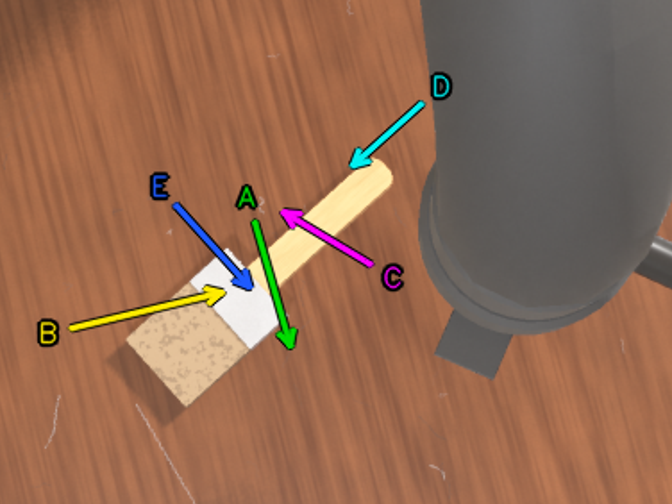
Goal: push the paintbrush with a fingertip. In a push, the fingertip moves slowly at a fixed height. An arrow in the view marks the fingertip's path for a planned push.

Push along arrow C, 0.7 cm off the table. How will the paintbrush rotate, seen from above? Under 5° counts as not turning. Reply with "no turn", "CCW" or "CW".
CCW
